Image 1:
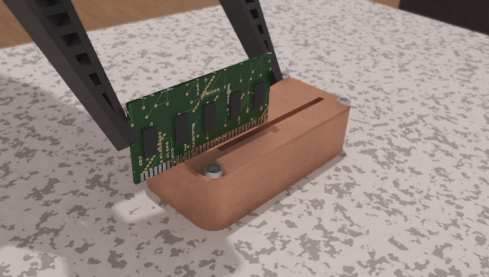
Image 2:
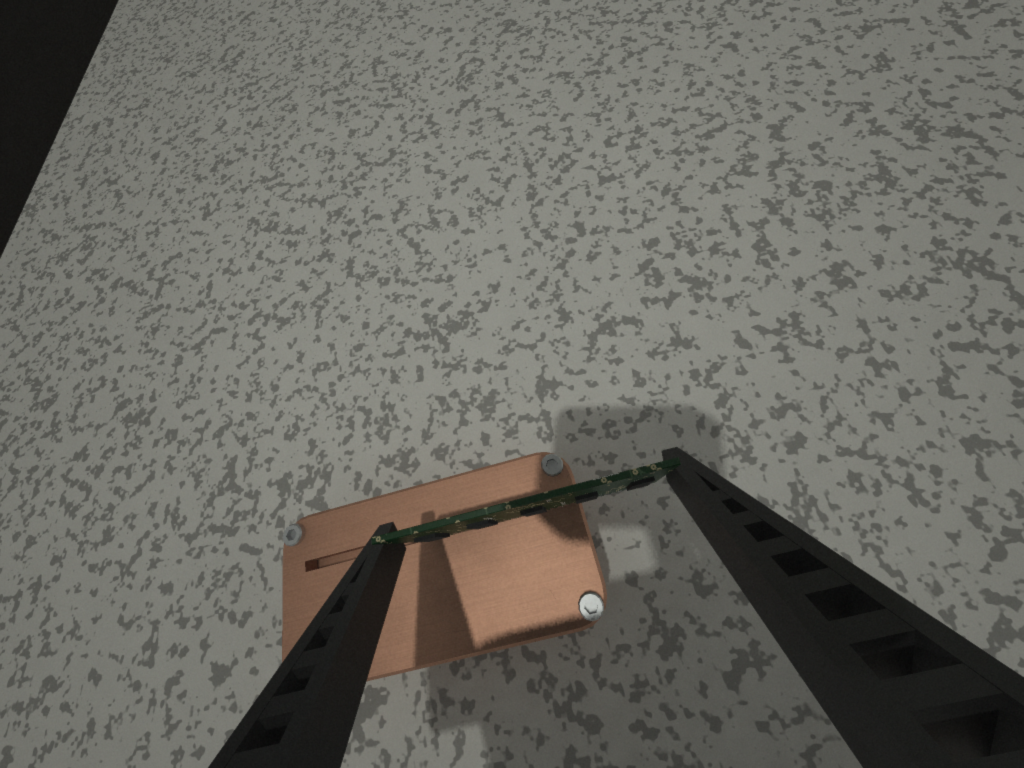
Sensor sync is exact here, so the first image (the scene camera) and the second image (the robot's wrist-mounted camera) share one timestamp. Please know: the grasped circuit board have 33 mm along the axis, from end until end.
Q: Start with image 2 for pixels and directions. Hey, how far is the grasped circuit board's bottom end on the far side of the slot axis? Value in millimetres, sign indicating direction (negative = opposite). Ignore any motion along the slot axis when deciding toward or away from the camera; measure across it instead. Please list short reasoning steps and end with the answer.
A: Image 2: leading end at [537, 510], slot at [411, 538]
Image 1: leading end at [207, 148], slot at [275, 121]
Let g be the gap along the axis, d the offset away from image 2's camera, and s the offset downward in image 2
s ≈ -10.6 mm
In image 2 it looks -36.4 mm out along the axis: 0.4 g + 0.91 d + 0.09 s = -36.4
In image 1 it looks -13.8 mm out along the axis: 0.87 g + 0.28 d + 0.4 s = -13.8
Solving: g = 1.8 mm, d = -39.7 mm
Answer: -39.7
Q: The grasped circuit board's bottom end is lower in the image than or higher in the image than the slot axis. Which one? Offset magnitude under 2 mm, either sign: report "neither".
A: Higher
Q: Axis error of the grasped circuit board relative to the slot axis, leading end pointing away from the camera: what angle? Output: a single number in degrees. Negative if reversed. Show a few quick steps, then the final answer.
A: Leading end at [537, 510]
30 mm back along its center line: [522, 503]
If it were straight, that would be at [522, 503]
The difference has a component of 0.0 px away from the camera
At about 4.34 px/mm, that's 0.0 / 4.34 = 0.0 mm
Its rear end leans asin(0.0 / 30) = 0° that way
Answer: 0
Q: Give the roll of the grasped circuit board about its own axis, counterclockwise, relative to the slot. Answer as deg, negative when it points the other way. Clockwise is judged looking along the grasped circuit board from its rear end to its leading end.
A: 0
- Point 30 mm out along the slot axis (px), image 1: [281, 60]
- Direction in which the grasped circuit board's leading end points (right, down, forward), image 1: [-0.05, 0.85, 0.53]
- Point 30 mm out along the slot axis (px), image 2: [359, 541]
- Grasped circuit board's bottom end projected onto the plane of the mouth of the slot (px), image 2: [538, 510]
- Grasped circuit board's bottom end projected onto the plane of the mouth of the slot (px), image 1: [207, 152]
